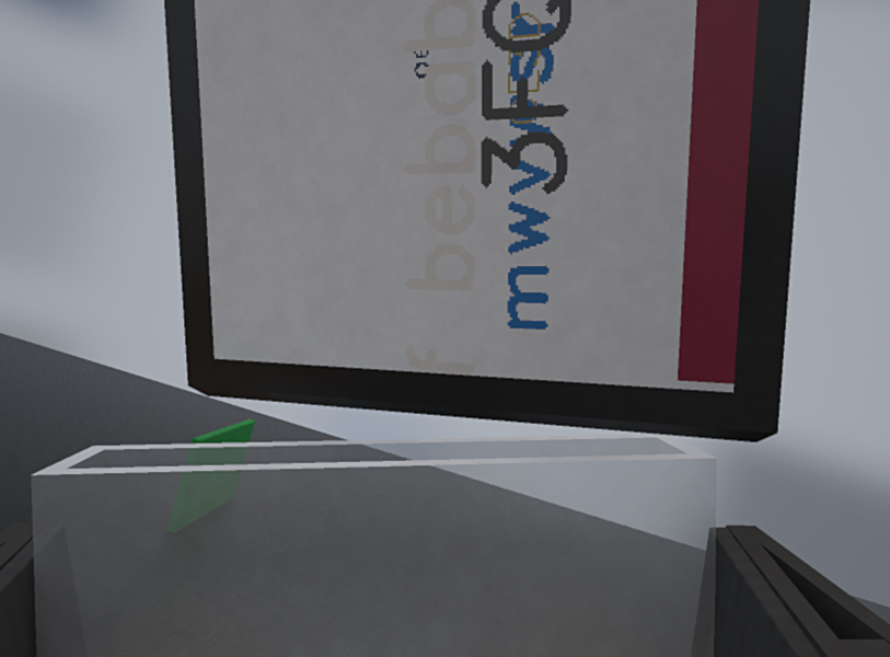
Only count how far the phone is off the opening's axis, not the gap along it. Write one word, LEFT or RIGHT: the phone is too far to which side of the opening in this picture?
RIGHT

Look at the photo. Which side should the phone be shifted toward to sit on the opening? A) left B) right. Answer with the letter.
A

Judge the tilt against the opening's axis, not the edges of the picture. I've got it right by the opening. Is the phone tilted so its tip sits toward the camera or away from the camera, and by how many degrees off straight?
Tip away from the camera, 6°
